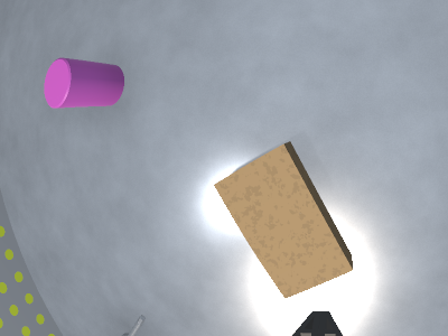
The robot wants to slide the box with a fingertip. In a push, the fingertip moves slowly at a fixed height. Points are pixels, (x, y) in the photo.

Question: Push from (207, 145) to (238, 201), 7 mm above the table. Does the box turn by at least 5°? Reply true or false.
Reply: true
